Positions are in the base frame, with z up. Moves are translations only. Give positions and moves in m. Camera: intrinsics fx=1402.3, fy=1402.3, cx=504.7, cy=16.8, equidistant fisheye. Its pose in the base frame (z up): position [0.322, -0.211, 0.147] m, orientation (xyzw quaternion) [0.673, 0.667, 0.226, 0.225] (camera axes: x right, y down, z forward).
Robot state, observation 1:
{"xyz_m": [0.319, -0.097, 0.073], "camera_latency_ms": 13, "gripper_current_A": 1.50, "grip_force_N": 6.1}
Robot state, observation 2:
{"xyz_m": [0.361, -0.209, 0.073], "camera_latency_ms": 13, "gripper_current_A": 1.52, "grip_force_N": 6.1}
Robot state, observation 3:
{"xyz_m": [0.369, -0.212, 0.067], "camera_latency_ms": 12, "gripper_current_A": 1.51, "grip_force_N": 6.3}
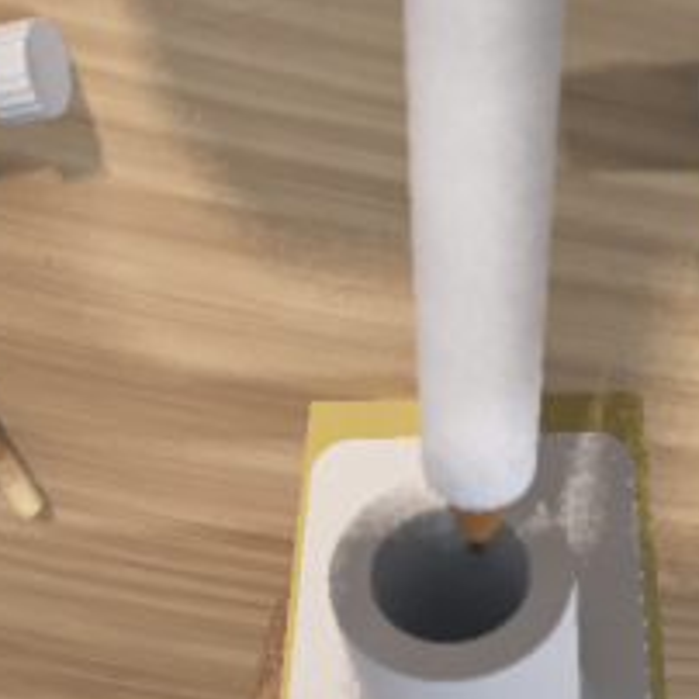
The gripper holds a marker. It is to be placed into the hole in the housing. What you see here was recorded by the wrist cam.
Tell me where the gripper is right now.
[0.369, -0.212, 0.067]

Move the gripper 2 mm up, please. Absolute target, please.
[0.369, -0.212, 0.069]

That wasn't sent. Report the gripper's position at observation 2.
[0.361, -0.209, 0.073]

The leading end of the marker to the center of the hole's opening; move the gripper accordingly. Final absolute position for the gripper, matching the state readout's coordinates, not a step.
[0.374, -0.215, 0.067]
